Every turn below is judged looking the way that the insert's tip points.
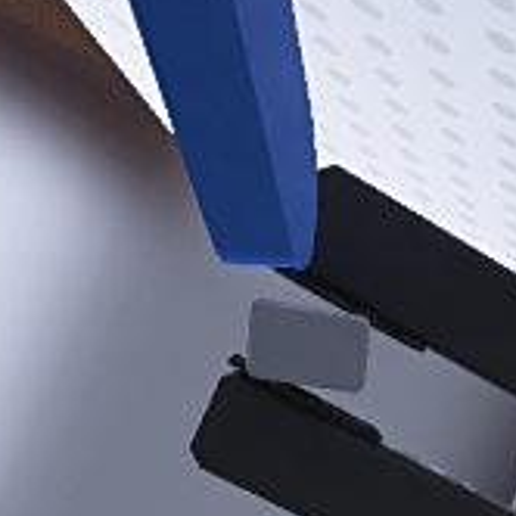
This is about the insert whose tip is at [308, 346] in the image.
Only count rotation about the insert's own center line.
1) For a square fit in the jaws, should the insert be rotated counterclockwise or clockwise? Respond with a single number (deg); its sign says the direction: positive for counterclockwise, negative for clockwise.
19
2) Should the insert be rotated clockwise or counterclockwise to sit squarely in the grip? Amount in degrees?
counterclockwise, 19°
